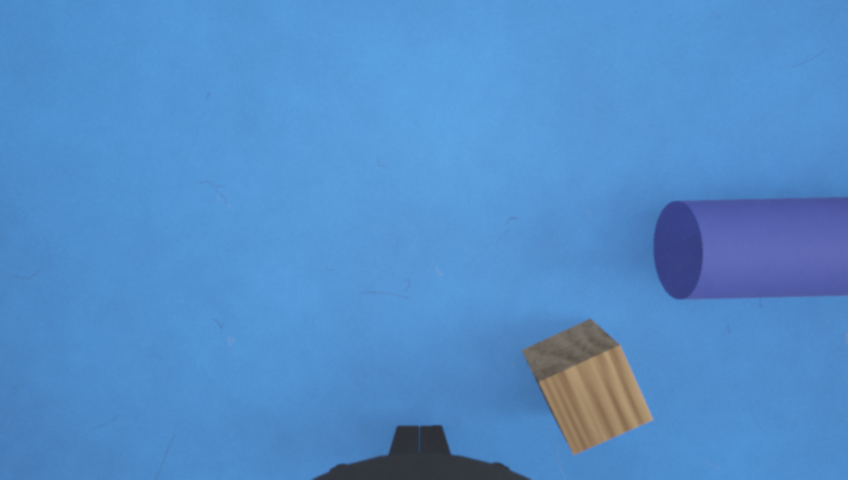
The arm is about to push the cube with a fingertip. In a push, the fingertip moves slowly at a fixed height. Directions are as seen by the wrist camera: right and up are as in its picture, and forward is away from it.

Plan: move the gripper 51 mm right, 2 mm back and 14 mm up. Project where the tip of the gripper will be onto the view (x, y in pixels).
[582, 405]

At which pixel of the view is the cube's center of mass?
[582, 382]

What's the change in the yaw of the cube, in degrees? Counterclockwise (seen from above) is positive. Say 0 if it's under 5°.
65
